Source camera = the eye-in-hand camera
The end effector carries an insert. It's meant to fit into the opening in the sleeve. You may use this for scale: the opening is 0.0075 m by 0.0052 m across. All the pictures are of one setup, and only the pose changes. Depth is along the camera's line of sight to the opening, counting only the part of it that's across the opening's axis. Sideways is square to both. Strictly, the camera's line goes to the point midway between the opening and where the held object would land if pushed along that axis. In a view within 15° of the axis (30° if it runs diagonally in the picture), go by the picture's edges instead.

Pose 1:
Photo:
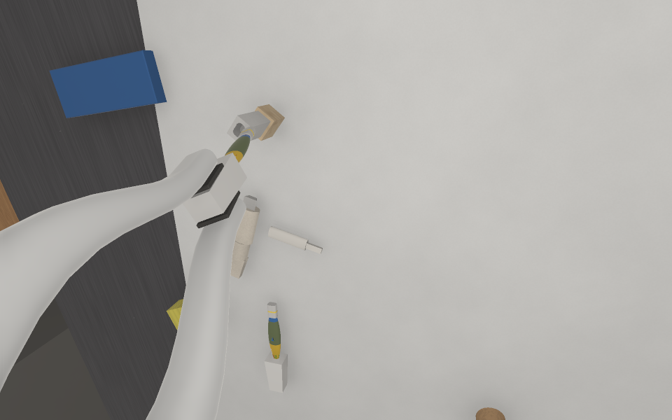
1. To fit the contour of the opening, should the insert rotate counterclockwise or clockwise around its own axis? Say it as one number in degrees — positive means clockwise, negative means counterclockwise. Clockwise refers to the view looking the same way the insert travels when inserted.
-31.4
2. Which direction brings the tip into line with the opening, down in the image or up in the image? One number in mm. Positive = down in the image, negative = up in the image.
-2.1
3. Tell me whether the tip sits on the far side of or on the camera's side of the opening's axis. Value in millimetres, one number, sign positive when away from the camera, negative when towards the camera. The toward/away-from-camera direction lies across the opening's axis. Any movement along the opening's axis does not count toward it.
-6.2
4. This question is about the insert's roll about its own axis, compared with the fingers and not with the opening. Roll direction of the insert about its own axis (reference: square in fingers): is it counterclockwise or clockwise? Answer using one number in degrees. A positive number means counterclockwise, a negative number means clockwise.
0.0

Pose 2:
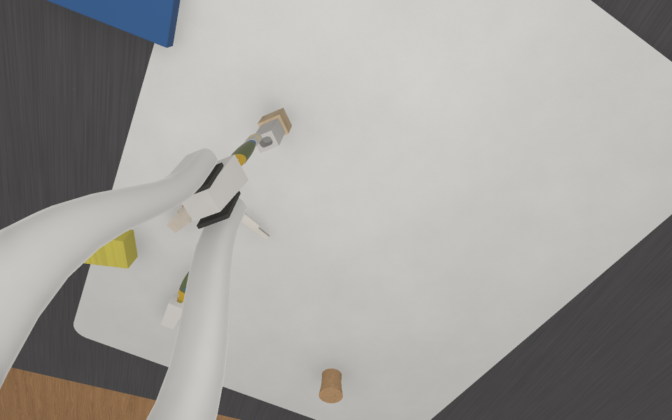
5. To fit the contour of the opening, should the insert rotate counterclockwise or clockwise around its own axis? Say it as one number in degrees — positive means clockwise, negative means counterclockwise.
0.0
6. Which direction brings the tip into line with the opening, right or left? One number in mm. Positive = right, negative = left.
+5.6
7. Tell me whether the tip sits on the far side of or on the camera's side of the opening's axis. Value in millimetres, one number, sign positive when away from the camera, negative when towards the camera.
-4.0
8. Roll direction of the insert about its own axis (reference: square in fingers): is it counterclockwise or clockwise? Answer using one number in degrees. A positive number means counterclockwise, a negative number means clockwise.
+0.1

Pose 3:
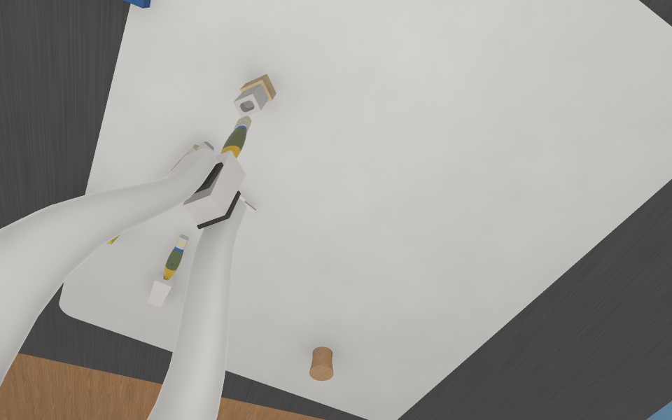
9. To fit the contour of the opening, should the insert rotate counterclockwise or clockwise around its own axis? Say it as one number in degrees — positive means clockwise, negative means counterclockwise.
0.0
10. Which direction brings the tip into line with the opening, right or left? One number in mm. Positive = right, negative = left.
-1.5
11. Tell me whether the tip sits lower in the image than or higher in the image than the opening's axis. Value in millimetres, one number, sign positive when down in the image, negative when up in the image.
+3.5
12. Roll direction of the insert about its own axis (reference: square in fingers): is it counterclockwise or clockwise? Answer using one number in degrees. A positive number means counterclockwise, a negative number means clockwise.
0.0

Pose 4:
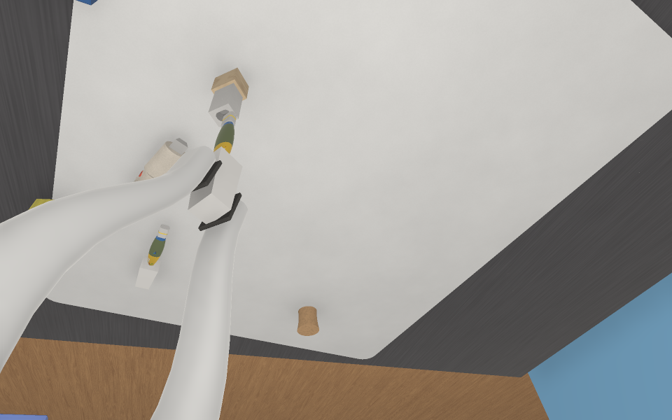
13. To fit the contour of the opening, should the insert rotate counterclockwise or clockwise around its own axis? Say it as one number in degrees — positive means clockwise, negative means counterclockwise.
+12.2
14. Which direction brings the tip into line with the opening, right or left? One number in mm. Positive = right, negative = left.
-3.2
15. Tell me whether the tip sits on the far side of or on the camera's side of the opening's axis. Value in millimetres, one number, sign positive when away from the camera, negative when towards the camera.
-3.1
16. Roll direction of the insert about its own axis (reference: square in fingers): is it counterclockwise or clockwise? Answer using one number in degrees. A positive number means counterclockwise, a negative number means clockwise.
+13.1
